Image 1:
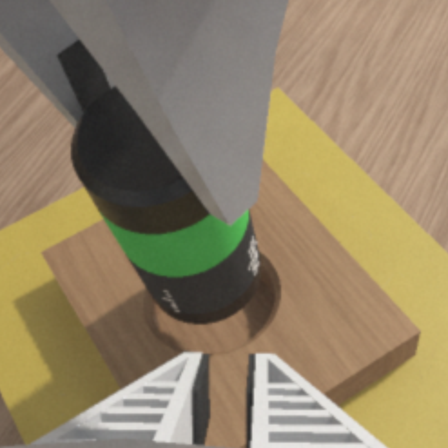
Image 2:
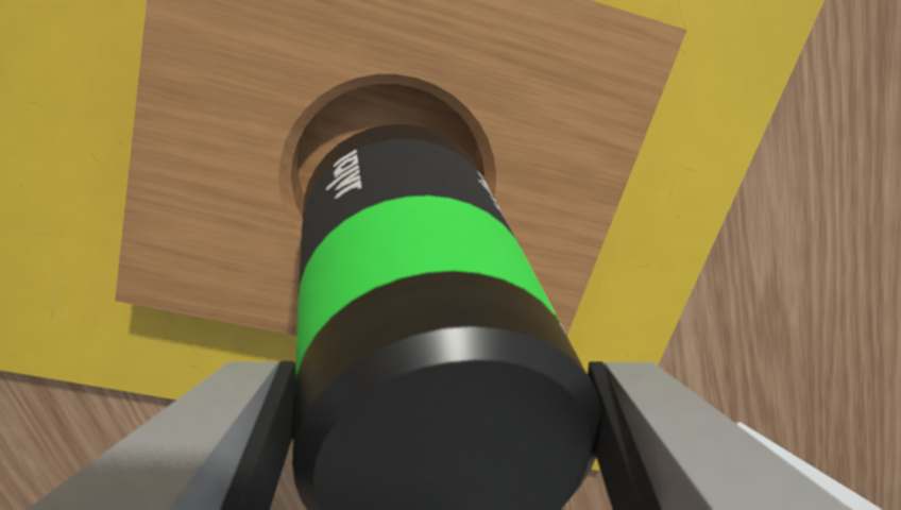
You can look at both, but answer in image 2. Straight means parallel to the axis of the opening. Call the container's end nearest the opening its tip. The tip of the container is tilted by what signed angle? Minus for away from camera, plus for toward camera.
+6°
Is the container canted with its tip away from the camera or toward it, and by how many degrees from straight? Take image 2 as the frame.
Tip toward the camera, 6°
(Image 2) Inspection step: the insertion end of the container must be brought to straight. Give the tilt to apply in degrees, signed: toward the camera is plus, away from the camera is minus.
-6°
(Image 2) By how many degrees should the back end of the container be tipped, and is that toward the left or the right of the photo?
4°, toward the left.
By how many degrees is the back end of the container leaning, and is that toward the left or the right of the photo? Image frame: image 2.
4°, toward the right.
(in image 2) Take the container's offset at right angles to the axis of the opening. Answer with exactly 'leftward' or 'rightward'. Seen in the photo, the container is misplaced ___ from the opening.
rightward
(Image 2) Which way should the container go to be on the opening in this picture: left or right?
left
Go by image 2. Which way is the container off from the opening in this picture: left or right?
right
